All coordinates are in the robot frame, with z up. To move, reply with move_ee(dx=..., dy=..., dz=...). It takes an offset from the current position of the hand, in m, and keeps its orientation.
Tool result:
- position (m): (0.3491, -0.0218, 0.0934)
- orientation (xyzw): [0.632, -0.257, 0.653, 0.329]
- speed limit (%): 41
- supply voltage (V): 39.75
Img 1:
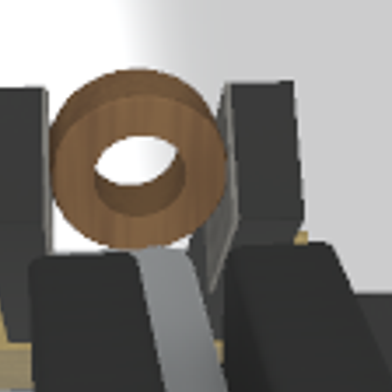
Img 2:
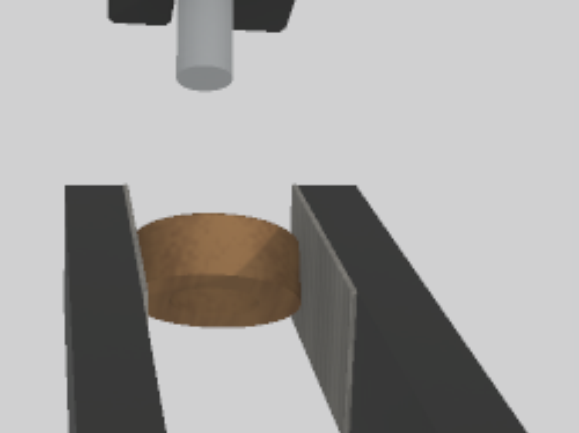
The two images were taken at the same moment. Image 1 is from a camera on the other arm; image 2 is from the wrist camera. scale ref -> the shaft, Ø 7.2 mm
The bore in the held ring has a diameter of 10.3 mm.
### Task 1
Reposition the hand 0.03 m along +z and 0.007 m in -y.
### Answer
move_ee(dx=0.0000, dy=-0.0070, dz=0.0300)
